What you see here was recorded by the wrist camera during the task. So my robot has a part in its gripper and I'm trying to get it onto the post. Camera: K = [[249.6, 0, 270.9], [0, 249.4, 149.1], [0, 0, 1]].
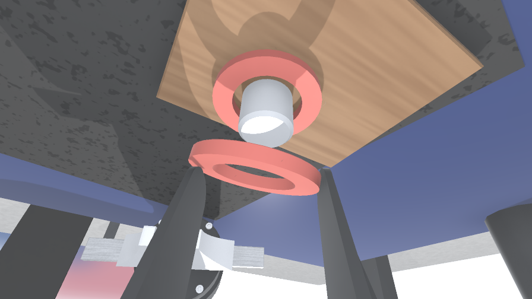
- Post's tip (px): [265, 133]
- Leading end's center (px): [256, 165]
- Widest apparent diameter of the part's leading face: 132 px
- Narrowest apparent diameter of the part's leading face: 35 px
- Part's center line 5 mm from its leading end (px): [253, 177]
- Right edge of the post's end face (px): [289, 135]
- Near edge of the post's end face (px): [267, 116]
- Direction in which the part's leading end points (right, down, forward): [0.21, -0.92, 0.33]
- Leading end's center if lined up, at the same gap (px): [264, 163]
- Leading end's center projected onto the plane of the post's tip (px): [258, 136]
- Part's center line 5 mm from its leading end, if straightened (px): [256, 176]
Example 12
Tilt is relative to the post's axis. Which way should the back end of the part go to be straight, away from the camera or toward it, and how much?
Toward the camera, 18 degrees.
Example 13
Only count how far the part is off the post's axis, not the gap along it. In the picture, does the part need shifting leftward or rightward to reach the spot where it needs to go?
It needs shifting rightward.
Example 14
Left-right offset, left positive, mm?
3 mm
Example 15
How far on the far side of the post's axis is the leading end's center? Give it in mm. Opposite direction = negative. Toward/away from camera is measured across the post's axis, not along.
2
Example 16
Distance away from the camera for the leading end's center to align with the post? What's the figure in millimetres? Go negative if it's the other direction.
-2
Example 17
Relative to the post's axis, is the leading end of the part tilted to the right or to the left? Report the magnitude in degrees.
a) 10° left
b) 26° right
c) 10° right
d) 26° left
c
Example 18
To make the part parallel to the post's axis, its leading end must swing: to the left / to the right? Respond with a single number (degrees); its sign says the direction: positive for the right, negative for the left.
-10
